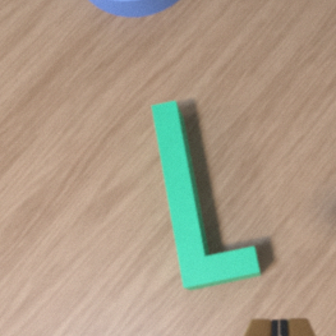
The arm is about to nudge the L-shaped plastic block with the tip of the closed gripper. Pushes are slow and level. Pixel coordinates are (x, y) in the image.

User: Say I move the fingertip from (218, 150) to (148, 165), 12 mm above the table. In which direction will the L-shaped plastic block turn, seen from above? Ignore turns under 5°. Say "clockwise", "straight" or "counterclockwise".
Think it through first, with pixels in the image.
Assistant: In the image, it goes mostly left.
The center of mass is at (193, 210).
The push's line passes above the center of mass.
Pushing left, above the center of mass, turns it counterclockwise.
Answer: counterclockwise
